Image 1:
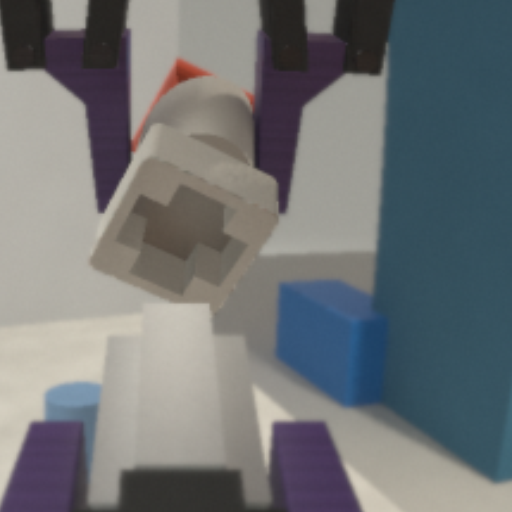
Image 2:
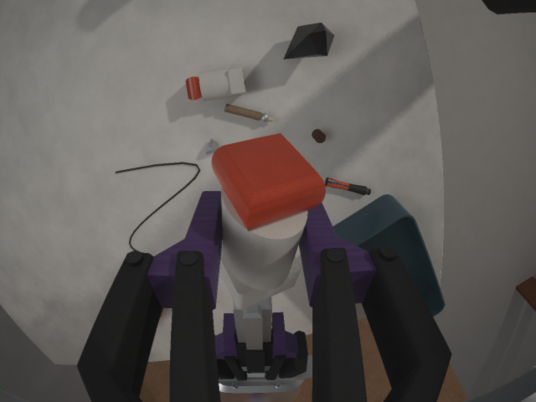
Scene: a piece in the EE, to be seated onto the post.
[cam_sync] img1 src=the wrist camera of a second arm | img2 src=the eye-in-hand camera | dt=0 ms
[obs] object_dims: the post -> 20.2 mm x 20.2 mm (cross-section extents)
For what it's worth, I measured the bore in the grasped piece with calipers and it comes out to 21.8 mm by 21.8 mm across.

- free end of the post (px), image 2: (252, 300)
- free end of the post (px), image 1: (175, 356)
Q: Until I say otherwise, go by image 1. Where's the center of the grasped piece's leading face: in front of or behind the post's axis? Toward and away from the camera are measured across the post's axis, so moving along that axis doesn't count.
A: in front
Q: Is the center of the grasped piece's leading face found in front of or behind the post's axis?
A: in front
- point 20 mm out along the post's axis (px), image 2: (251, 276)
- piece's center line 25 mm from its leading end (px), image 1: (189, 179)
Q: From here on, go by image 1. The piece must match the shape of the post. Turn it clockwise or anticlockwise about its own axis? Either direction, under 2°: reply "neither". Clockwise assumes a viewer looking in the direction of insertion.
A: clockwise
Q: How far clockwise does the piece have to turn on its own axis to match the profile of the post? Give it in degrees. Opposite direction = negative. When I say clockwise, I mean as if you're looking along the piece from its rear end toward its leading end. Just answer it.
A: +26
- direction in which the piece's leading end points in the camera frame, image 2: [-0.11, 0.69, 0.72]
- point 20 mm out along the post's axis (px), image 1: (174, 300)
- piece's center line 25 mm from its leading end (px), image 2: (258, 237)
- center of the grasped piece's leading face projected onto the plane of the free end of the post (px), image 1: (184, 317)
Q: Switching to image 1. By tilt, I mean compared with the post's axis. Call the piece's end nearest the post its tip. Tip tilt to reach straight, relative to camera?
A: 10° toward the camera.
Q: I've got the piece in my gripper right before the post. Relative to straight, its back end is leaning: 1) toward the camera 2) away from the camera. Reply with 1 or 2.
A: 1
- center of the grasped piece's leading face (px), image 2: (253, 272)
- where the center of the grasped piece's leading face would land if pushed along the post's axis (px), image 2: (255, 310)
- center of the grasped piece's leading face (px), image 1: (181, 242)
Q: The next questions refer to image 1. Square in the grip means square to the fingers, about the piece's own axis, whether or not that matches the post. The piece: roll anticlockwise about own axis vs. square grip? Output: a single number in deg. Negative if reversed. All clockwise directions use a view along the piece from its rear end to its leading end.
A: +26
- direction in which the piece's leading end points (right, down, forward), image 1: [-0.05, 0.72, -0.69]
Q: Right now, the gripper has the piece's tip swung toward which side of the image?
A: Left
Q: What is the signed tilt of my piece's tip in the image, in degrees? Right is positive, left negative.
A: -5°
